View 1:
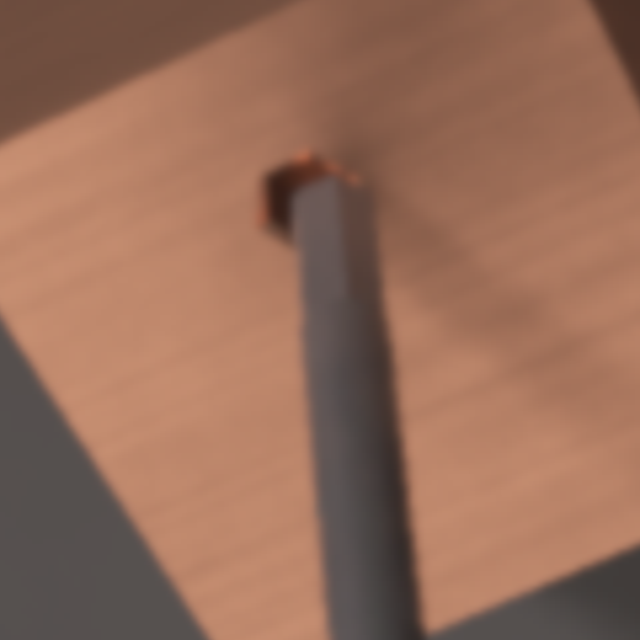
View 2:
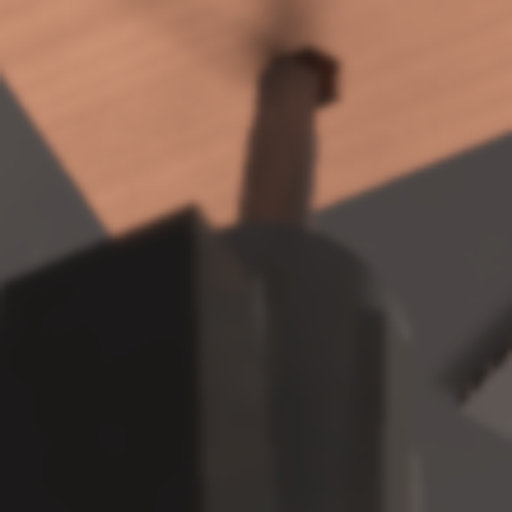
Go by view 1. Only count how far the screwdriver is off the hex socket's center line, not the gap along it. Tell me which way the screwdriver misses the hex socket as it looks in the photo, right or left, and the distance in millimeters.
Right, 1.4 millimeters
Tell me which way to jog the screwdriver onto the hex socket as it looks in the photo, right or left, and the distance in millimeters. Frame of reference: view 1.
Left, 1.4 millimeters
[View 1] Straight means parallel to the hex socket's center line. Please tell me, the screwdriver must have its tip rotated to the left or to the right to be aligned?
To the right.
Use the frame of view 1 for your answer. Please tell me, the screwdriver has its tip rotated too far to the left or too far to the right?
Too far to the left.
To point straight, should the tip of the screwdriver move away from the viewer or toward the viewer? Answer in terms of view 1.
away
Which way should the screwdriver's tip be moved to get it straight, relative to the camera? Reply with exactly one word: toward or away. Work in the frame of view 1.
away
